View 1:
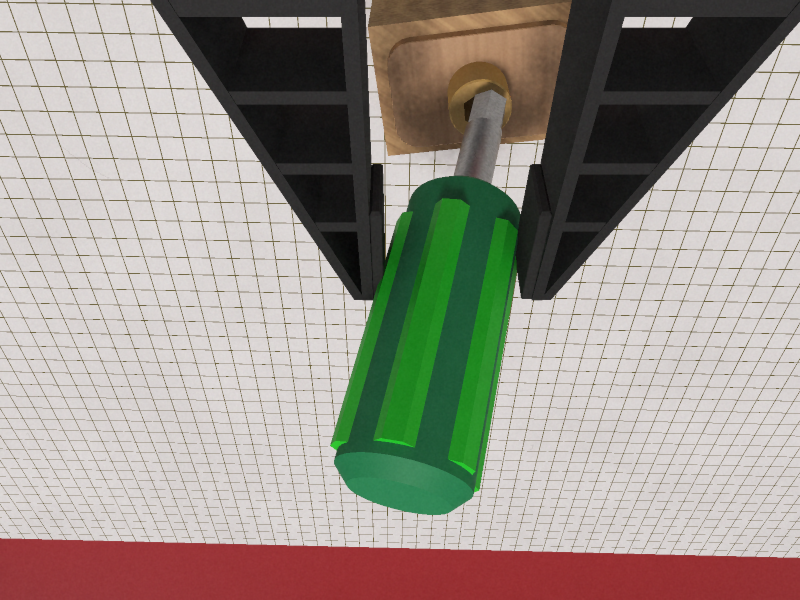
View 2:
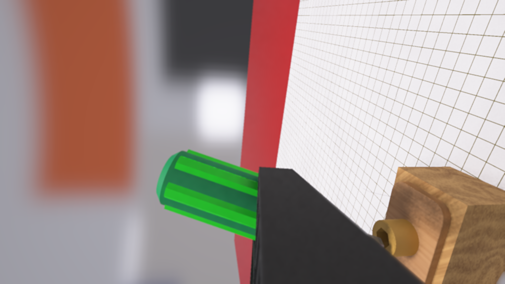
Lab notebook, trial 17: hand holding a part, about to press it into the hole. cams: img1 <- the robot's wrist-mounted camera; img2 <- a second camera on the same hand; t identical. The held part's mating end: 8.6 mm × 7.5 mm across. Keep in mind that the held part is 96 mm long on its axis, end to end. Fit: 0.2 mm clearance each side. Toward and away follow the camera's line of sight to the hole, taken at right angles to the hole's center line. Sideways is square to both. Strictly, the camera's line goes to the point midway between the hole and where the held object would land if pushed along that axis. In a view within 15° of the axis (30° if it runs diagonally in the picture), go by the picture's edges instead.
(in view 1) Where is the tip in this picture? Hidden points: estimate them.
[490, 102]
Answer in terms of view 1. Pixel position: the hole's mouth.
[480, 110]
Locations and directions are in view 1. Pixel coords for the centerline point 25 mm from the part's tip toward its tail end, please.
[472, 179]
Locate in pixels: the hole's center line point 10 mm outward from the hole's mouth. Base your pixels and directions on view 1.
[483, 129]
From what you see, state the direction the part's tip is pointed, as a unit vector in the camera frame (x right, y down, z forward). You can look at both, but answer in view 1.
[0.23, -0.84, 0.50]
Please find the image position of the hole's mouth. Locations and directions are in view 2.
[382, 238]
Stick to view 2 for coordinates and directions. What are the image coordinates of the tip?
[379, 248]
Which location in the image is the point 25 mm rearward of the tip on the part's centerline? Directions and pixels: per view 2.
[323, 229]
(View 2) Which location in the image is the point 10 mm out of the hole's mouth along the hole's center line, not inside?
[361, 239]
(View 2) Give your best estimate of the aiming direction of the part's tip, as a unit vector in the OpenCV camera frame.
[0.95, 0.32, -0.01]
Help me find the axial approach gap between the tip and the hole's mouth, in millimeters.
4
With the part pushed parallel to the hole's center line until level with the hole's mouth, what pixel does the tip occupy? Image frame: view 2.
[386, 247]
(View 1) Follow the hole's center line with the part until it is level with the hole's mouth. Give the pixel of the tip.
[489, 96]
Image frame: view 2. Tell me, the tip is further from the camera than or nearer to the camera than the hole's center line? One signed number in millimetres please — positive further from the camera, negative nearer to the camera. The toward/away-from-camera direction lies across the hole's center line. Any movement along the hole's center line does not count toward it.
-1
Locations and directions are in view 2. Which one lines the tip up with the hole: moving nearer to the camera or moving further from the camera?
Further
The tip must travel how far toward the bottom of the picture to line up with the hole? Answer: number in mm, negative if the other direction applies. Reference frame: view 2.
-4
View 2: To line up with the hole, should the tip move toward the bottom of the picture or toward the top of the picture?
Up
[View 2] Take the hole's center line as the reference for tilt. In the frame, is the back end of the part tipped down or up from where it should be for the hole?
up
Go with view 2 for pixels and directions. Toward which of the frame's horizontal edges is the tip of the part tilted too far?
Toward the bottom edge
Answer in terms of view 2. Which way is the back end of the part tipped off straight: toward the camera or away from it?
The back end is tipped away from the camera.
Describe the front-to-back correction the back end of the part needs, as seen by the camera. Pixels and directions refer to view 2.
Leaning toward the camera
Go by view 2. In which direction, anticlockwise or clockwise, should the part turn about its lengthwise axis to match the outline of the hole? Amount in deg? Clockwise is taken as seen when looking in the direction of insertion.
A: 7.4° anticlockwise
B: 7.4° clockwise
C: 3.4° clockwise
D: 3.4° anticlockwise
A
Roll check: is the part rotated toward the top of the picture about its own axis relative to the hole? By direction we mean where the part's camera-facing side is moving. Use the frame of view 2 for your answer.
No
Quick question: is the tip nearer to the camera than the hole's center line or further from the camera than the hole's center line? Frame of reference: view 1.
Nearer
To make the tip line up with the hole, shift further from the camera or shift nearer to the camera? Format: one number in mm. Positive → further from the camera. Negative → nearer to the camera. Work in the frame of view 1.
3
